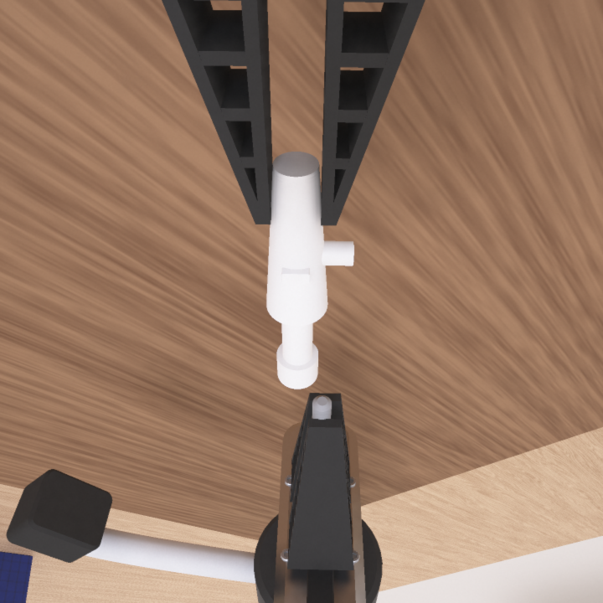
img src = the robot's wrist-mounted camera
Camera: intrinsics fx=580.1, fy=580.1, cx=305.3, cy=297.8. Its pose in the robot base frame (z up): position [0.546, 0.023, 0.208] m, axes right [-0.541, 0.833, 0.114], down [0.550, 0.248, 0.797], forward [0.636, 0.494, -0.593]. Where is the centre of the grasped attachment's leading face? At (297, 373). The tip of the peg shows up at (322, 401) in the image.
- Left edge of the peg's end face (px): (317, 401)
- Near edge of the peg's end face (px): (322, 405)
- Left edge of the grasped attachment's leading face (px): (277, 372)
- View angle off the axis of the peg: 32 deg
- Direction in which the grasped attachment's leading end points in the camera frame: [0.00, 0.70, 0.71]
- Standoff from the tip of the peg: 22 mm
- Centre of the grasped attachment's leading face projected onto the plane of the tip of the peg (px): (298, 411)
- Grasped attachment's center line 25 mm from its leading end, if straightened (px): (297, 320)
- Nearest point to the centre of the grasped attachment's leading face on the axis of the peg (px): (324, 362)
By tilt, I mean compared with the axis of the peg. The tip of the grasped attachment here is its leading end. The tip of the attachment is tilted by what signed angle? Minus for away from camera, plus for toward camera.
+3°
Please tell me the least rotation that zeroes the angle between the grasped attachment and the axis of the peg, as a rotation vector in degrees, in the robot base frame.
[-2, 3, 0]
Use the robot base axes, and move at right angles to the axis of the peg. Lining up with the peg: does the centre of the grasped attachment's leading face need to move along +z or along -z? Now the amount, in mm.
3 mm -z
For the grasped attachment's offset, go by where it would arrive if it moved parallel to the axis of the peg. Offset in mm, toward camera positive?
4 mm
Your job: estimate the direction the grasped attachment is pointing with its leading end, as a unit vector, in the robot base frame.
[0.84, 0.52, 0.14]
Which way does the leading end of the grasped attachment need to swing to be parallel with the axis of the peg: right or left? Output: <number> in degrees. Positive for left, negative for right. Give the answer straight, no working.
0
